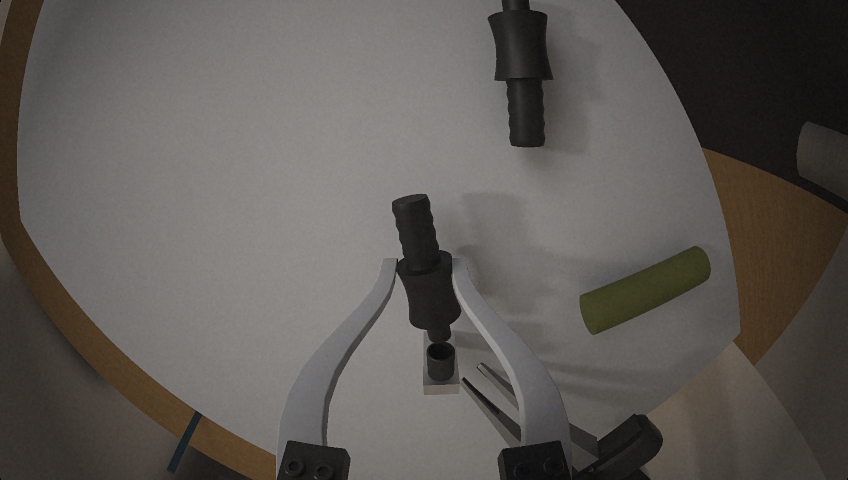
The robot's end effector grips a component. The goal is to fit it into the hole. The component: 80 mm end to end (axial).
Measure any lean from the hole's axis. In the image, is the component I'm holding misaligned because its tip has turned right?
Yes

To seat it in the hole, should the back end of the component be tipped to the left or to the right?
right

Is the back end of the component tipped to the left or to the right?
left

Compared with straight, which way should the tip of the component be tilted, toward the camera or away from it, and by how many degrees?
Away from the camera, 5.3°

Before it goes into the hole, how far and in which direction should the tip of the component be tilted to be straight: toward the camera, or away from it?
5.3° away from the camera

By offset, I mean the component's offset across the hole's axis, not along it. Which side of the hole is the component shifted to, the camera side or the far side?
The far side, 3.4 mm.

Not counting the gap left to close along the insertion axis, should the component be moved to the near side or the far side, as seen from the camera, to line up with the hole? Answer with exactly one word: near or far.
near

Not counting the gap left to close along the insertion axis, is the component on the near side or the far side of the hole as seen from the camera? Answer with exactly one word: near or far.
far
